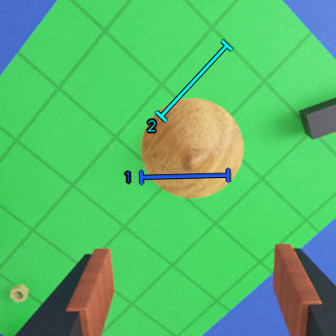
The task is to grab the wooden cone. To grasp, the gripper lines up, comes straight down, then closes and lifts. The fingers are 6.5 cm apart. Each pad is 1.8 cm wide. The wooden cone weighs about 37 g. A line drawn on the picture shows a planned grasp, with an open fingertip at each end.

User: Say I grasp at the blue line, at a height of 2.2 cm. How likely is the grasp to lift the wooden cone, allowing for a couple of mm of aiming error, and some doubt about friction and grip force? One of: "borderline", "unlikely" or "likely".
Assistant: unlikely
